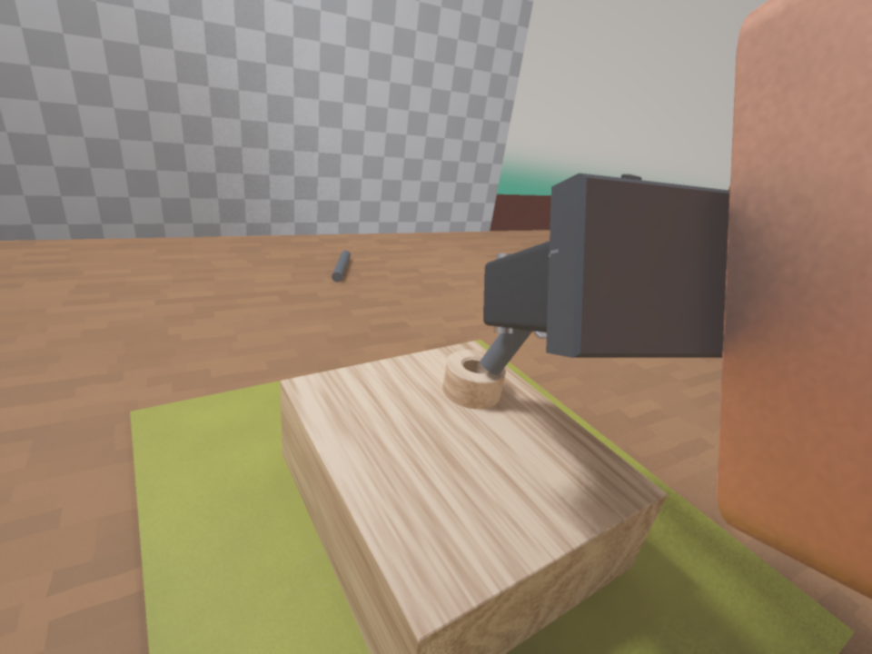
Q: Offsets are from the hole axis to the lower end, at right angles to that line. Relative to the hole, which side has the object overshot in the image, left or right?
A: Right

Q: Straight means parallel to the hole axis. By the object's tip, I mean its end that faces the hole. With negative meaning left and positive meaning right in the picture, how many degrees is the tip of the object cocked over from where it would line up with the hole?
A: -22.3°

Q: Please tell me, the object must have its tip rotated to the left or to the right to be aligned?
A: To the right.

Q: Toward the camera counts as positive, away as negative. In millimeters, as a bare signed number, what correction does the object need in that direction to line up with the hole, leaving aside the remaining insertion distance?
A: -3.8

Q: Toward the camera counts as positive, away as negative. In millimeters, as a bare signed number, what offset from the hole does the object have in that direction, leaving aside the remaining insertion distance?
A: 3.8
